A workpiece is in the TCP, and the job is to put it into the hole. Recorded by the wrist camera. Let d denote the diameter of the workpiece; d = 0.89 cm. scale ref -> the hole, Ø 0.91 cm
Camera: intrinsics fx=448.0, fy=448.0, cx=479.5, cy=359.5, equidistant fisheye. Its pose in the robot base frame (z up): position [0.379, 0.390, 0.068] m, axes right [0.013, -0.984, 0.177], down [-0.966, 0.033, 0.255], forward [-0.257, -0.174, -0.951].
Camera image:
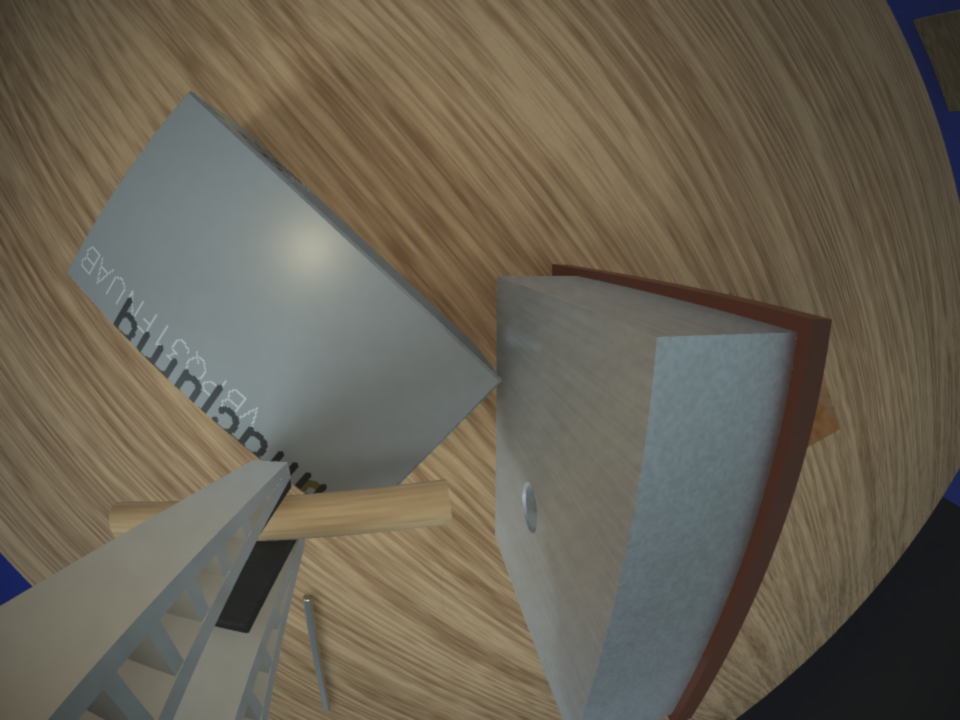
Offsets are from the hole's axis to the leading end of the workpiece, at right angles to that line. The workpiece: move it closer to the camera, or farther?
Closer
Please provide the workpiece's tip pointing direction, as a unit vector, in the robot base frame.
[0.08, -1.00, 0.00]
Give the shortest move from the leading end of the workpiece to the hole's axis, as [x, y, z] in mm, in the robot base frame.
[0.1, 0.0, 5.2]
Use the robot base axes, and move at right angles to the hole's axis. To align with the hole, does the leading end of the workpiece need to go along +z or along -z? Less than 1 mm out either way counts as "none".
+z
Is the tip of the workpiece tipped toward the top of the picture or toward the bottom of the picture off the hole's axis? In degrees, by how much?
Up, 3°
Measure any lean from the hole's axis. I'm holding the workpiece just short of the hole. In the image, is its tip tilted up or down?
Up
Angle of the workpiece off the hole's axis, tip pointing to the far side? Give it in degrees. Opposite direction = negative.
-2
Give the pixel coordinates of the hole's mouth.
(529, 507)
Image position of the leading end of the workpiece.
(449, 501)
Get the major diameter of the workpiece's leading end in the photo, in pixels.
45 px
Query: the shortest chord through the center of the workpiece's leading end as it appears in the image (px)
2 px
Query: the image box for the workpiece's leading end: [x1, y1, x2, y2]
[445, 479, 452, 523]
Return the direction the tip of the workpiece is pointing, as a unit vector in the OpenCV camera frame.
[0.98, -0.11, 0.15]
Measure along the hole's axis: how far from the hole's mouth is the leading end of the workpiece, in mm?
14.7 mm
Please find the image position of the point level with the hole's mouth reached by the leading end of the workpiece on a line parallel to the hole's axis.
(522, 493)
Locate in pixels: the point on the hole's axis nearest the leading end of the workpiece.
(452, 515)
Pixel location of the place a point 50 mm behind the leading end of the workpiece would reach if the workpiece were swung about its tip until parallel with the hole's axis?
(206, 508)
